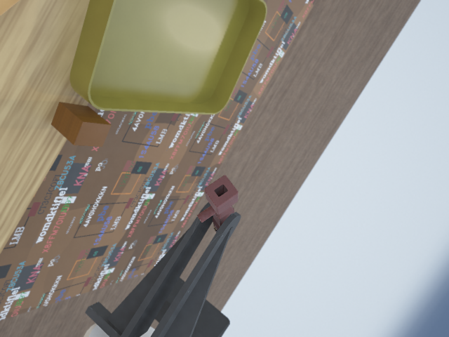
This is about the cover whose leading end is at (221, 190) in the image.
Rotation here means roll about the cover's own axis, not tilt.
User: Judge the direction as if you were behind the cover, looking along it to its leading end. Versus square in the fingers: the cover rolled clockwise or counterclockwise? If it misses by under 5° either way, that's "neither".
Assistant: Counterclockwise
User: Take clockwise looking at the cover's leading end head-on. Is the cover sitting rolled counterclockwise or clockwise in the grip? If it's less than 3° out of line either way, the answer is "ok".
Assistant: Clockwise
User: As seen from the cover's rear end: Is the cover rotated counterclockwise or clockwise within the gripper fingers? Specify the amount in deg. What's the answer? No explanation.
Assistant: Counterclockwise, 17°
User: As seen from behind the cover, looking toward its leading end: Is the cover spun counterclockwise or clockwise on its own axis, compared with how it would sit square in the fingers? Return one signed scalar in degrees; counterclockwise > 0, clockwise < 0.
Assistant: 17
